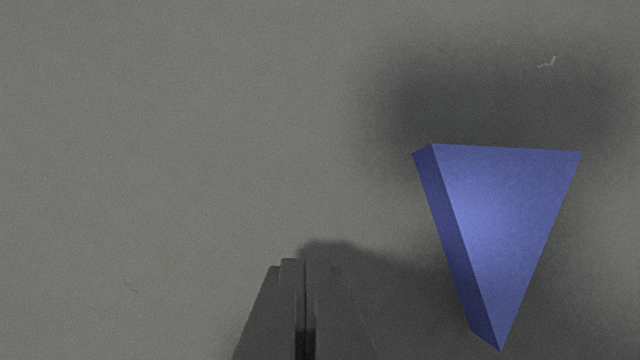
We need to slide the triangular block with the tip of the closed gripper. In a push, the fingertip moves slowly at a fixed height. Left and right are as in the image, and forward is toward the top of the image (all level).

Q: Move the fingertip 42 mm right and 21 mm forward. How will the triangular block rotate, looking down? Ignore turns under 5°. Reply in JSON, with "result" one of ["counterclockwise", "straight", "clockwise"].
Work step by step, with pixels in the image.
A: The push goes from [304, 291] to [471, 207].
In the image, it goes mostly right.
The center of mass is at [488, 214]. Projected to the push's height, it's at [496, 214].
The push's line passes above the center of mass.
Pushing right, above the center of mass, turns it clockwise.
Answer: {"result": "clockwise"}

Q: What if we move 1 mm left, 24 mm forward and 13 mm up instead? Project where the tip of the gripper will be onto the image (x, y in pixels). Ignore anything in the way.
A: [298, 193]

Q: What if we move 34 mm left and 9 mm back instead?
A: [167, 330]
